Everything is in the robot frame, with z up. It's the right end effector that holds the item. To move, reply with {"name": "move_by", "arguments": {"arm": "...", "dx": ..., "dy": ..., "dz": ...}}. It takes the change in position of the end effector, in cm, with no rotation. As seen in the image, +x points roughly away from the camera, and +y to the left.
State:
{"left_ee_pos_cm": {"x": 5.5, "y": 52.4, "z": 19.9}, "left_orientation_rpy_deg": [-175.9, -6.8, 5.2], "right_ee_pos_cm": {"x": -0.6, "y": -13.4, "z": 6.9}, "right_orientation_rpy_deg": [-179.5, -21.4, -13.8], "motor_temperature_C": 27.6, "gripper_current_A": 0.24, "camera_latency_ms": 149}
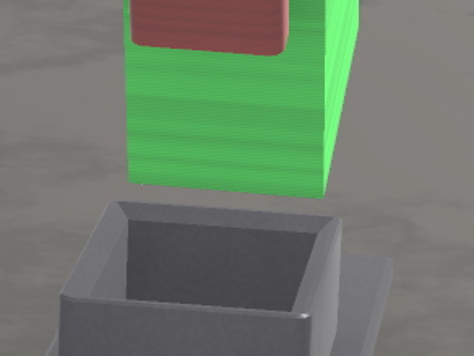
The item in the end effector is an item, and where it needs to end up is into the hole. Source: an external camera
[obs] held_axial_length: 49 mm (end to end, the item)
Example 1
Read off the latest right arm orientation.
[-179.5, -21.4, -13.8]
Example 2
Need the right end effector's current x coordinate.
-0.6 cm
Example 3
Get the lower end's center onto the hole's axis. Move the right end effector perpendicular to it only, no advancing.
{"name": "move_by", "arguments": {"arm": "right", "dx": 0.4, "dy": 0.4, "dz": 0.0}}
